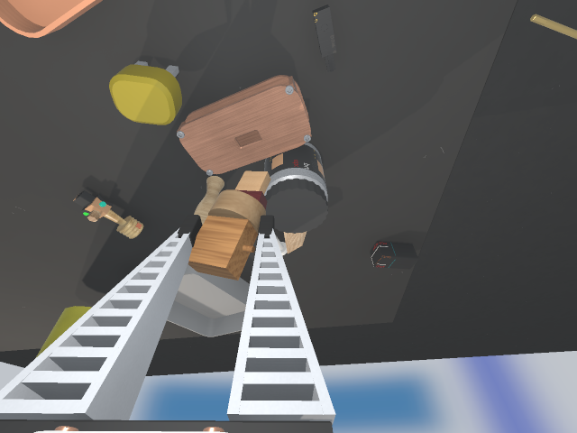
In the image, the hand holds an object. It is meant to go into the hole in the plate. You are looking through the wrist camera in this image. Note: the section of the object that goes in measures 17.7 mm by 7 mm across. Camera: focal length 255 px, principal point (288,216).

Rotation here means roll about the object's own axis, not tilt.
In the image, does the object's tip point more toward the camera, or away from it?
away
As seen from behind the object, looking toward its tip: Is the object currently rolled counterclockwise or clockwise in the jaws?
counterclockwise
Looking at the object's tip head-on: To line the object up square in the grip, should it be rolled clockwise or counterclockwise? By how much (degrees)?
counterclockwise, 16°
